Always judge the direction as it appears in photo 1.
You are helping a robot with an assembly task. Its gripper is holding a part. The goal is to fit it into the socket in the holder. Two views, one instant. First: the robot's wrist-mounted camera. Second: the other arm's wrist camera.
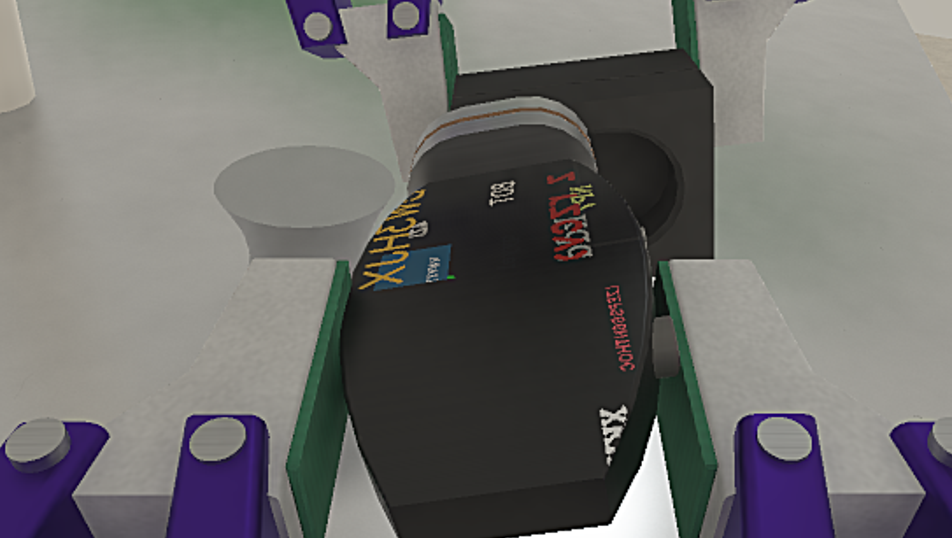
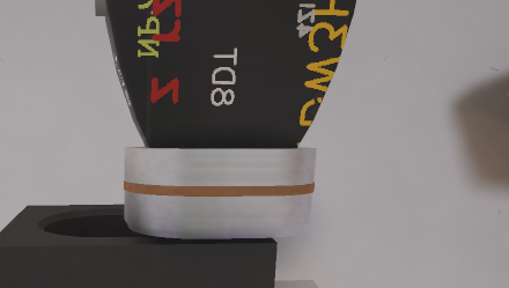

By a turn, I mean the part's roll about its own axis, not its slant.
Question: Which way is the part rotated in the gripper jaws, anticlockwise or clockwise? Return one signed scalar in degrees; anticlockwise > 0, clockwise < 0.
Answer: +11
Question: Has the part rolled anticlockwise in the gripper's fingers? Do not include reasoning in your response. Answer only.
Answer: yes
